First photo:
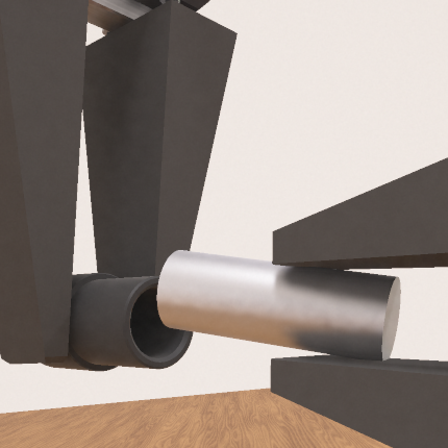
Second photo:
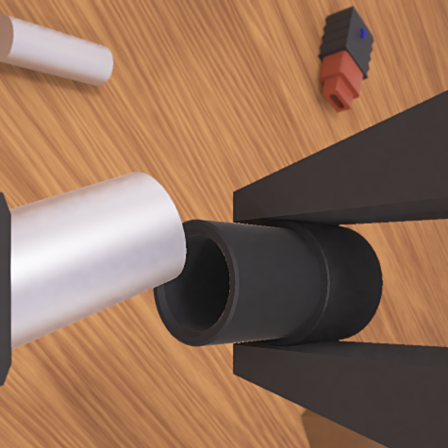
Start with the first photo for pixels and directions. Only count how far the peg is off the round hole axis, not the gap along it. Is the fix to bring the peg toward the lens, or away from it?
Away from the lens, 7 mm.
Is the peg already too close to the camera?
Yes
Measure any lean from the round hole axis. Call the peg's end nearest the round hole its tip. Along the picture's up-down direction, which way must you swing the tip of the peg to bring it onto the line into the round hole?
Downward
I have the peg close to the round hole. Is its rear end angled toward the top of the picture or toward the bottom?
Bottom
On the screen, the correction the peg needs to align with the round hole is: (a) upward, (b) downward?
(b) downward
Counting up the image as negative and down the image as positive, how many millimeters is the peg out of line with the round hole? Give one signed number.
-6 mm
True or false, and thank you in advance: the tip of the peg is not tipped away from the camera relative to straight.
True
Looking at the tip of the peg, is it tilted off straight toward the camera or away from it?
Toward
